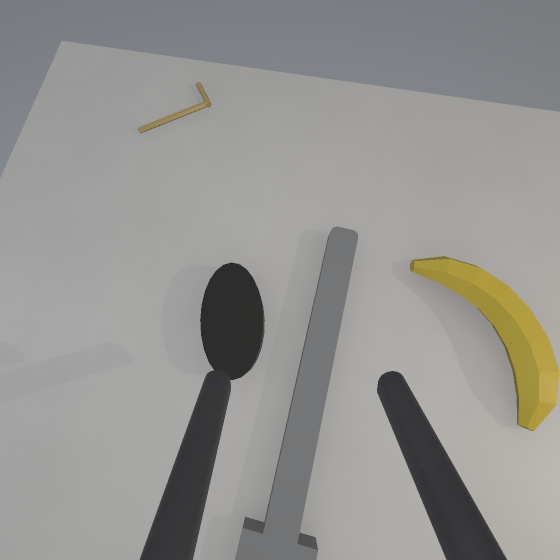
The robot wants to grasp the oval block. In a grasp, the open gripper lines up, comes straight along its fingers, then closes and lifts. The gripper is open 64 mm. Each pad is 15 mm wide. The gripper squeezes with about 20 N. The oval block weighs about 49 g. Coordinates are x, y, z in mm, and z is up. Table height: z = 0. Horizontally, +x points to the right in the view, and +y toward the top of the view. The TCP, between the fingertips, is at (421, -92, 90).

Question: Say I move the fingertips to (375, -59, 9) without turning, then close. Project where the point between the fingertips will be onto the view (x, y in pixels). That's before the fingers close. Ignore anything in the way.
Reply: (232, 325)

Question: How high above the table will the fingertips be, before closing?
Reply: 9 mm

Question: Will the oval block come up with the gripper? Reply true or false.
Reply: true
